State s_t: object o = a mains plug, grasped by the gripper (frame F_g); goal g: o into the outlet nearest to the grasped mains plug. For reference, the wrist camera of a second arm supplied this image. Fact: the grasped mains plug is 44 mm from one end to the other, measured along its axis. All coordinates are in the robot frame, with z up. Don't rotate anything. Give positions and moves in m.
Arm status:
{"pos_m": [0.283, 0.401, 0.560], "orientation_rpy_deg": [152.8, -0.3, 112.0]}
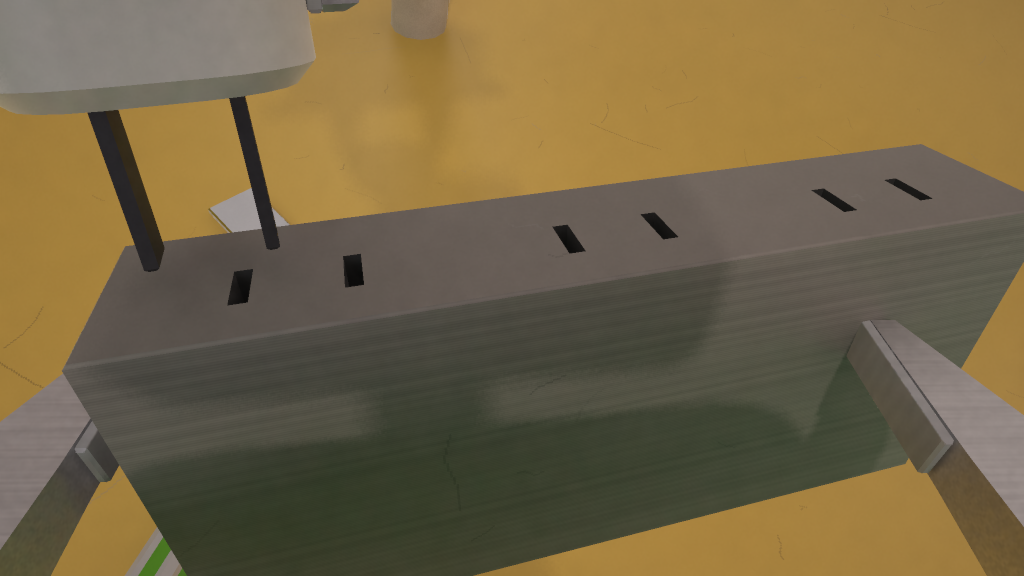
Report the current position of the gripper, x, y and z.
[0.283, 0.401, 0.560]
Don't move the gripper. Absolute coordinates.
[0.283, 0.401, 0.560]
